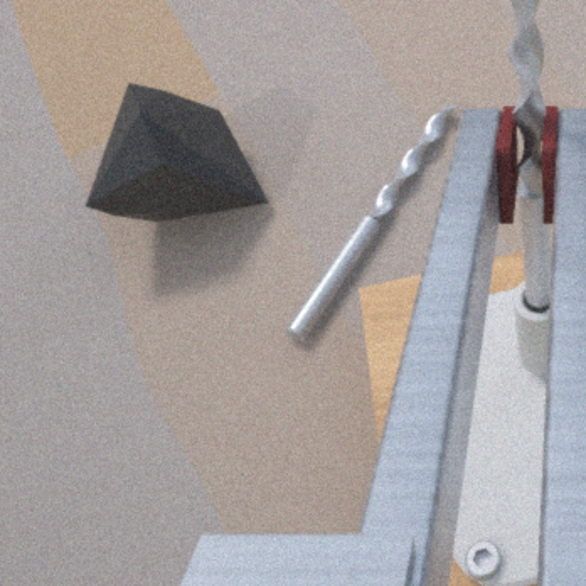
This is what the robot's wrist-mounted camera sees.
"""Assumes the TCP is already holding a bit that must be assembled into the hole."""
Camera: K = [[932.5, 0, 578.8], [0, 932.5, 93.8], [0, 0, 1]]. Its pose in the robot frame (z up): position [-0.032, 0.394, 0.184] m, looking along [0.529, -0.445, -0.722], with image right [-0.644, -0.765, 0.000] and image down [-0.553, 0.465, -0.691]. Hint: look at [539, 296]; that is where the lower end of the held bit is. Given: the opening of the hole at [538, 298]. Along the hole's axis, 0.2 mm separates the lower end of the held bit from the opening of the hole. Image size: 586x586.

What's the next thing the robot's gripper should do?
It's lined up and straight, so push it straight in.
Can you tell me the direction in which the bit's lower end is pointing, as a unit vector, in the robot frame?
[0.00, 0.00, -1.00]
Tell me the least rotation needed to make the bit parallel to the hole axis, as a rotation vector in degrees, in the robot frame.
[0, 0, 0]
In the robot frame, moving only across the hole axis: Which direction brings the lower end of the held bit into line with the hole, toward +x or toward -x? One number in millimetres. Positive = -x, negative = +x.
0.1
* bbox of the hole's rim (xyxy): [523, 285, 553, 311]
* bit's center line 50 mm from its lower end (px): [529, 119]
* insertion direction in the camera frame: [0.00, 0.69, 0.72]
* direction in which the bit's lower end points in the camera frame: [0.00, 0.69, 0.72]
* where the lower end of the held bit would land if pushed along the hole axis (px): [539, 297]
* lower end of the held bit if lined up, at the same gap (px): [538, 297]
